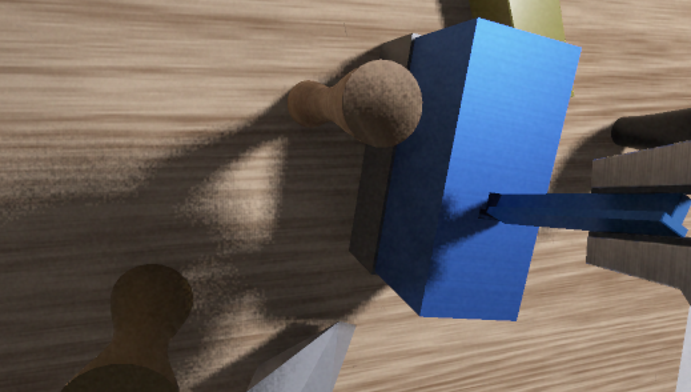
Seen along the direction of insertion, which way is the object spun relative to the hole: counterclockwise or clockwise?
It's spun clockwise.
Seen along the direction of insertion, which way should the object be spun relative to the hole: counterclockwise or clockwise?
It should be spun counterclockwise.
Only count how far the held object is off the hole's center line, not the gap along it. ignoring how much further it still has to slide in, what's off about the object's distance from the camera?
it's too far
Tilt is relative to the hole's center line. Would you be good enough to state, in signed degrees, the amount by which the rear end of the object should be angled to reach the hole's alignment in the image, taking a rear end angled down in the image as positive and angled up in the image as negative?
+9.4°
